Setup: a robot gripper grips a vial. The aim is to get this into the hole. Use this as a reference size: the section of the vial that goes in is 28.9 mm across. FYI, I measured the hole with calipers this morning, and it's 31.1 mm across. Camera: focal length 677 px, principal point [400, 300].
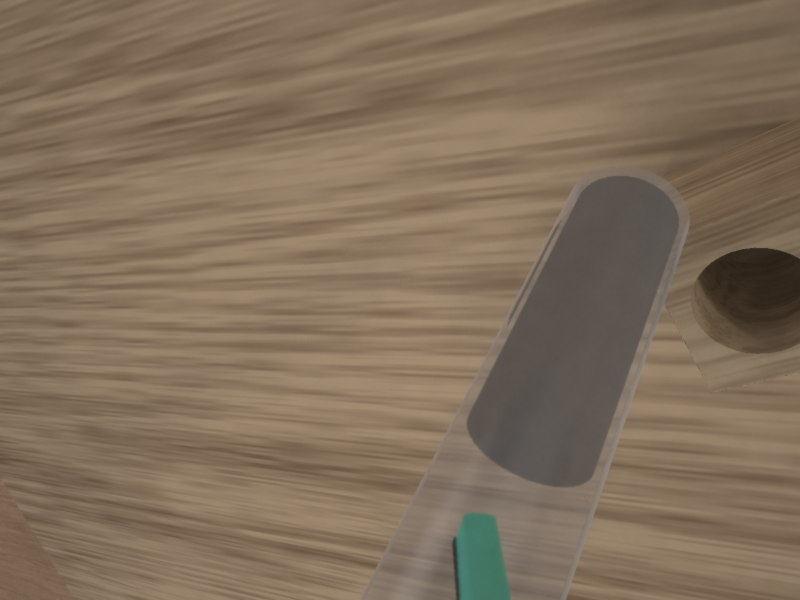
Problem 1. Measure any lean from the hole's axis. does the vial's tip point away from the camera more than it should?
no
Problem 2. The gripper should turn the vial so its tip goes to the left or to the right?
So the tip goes to the left.
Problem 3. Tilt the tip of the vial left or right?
Left
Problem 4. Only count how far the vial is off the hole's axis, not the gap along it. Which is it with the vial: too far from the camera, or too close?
Too close to the camera, 25.3 mm.
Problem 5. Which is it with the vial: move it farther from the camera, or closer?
Move it farther from the camera, 25.3 mm.
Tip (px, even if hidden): [627, 213]
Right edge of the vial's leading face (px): [683, 223]
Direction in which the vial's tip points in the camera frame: [0.45, -0.68, 0.57]
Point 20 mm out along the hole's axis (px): [754, 342]
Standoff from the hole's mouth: 13.7 mm
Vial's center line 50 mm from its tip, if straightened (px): [583, 312]
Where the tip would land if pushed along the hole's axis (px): [635, 194]
